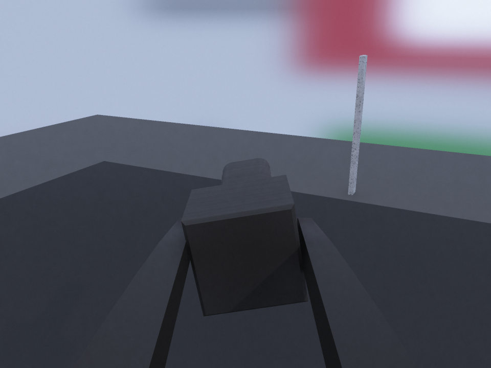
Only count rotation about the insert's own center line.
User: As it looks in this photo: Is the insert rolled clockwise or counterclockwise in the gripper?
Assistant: counterclockwise
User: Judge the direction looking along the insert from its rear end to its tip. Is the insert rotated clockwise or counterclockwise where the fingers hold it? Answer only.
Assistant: counterclockwise
